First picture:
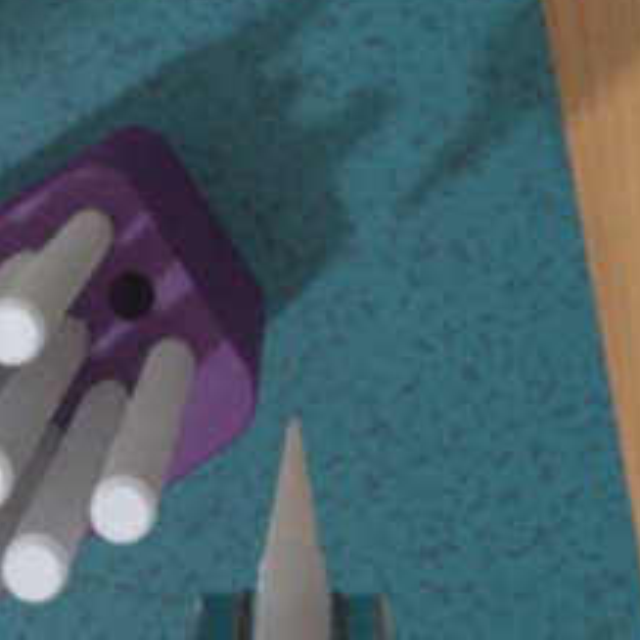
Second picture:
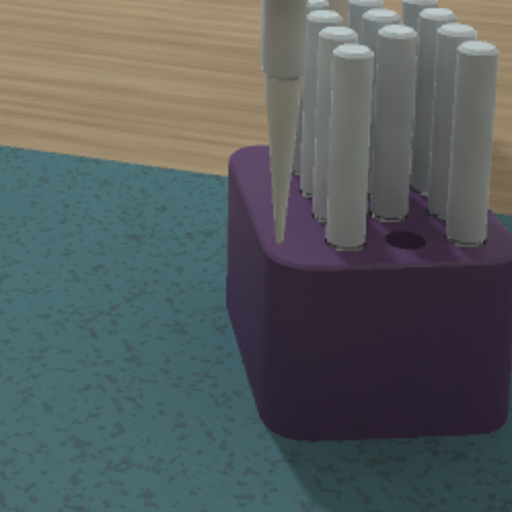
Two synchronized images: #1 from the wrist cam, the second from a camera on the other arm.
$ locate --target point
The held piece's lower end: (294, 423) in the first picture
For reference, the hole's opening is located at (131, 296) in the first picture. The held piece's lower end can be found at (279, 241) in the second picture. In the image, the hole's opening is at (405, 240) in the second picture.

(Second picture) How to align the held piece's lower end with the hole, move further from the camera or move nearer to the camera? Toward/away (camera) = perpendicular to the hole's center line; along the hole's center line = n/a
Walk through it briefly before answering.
The second picture: leading end at (279, 241), hole at (405, 240)
The first picture: leading end at (294, 423), hole at (131, 296)
Let g be the gap along the axis, d the offset away from the second picture's camera, and s the offset to the right in the second picture
s ≈ -28.9 mm
In the second picture it looks -3.2 mm out along the axis: 0.9 g + 0.43 d + 0.02 s = -3.2
In the first picture it looks 37.7 mm across the axis (right is positive): -0.7 d - 0.71 s = 37.7
Solving: g = 8.8 mm, d = -24.5 mm
Answer: further
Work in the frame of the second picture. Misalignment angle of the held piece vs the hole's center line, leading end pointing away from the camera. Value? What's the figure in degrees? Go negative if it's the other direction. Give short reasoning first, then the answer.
If it were straight, the held piece would be seen about 64° from end-on
It's seen about 64° from end-on
Its rear end leans 64 - 64 = 0°
Answer: 0
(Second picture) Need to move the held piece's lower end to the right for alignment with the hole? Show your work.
Leading end at (279, 241), hole at (405, 240)
Gap along the axis ≈ 8.8 mm
Pushed straight in, it lands at (278, 277)
Its miss has a component of 125.8 px to the left
Scale that way ≈ 4.35 px/mm
Offset = 125.8 / 4.35 = 28.9 mm
Answer: yes
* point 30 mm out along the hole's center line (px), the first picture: (96, 364)
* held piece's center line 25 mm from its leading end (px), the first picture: (293, 504)
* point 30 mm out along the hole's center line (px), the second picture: (411, 123)
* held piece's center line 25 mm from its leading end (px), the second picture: (282, 137)
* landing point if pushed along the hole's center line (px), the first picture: (294, 400)
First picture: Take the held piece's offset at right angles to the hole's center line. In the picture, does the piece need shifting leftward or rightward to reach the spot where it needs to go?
It needs shifting leftward.
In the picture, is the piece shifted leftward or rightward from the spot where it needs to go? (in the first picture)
It's shifted rightward.
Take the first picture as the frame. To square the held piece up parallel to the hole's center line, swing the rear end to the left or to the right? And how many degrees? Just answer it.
0 deg
